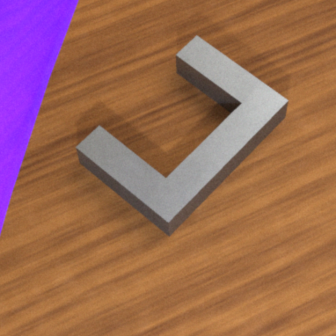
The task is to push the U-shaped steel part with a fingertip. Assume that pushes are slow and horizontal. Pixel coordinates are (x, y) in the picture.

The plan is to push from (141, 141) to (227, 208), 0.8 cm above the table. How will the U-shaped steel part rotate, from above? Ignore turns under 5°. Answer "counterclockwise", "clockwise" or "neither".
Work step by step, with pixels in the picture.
In the picture, it goes mostly right.
The center of mass is at (194, 139).
The push's line passes below the center of mass.
Pushing right, below the center of mass, turns it counterclockwise.
Answer: counterclockwise
